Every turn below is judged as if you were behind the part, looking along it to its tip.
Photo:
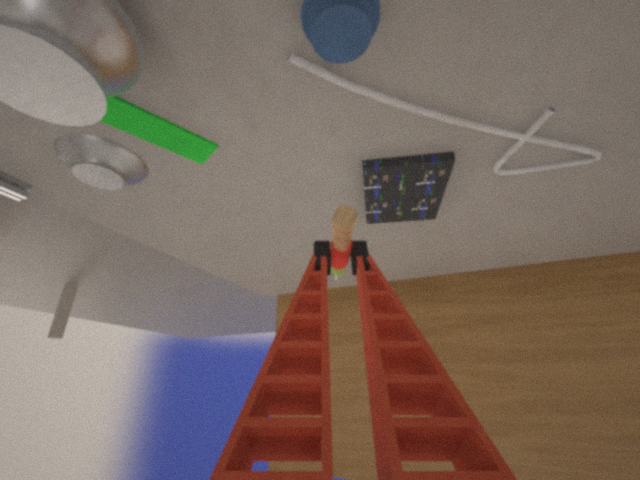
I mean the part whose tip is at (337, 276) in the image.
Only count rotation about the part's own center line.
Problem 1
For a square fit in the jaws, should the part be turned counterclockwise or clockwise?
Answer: Counterclockwise
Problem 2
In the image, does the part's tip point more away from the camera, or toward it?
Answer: Away
